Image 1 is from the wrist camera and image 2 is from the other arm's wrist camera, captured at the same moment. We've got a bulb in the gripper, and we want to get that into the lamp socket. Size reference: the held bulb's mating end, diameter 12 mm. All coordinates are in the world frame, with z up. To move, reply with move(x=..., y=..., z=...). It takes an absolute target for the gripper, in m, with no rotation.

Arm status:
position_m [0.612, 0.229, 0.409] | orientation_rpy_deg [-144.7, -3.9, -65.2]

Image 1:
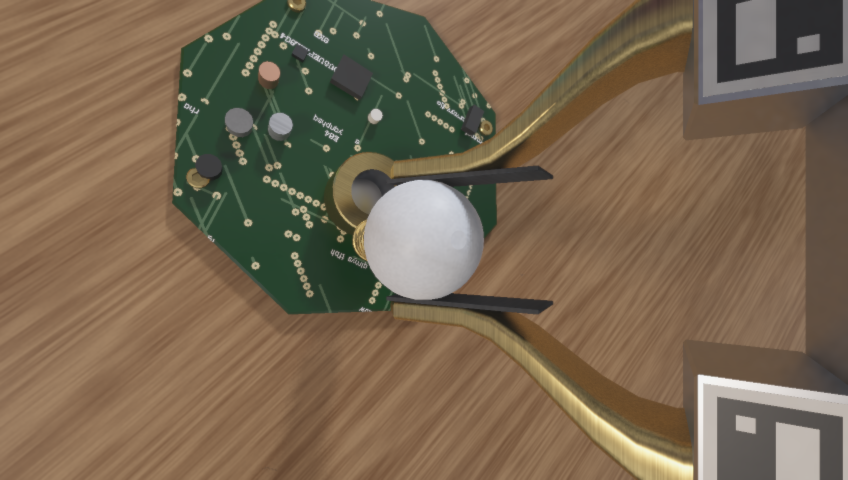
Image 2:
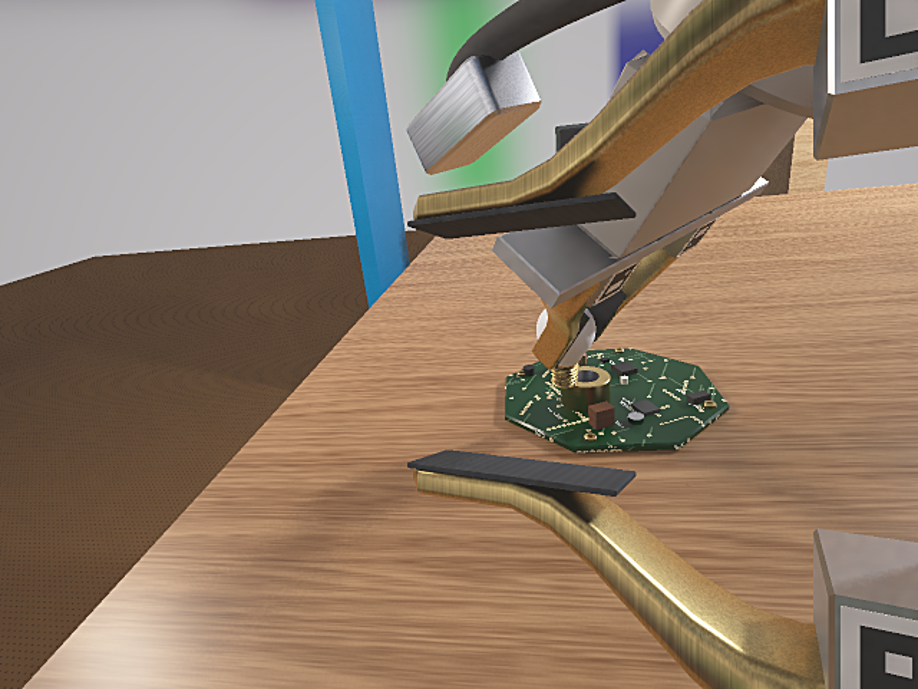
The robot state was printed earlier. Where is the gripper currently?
[0.612, 0.229, 0.409]

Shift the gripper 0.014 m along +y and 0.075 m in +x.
move(x=0.687, y=0.243, z=0.409)
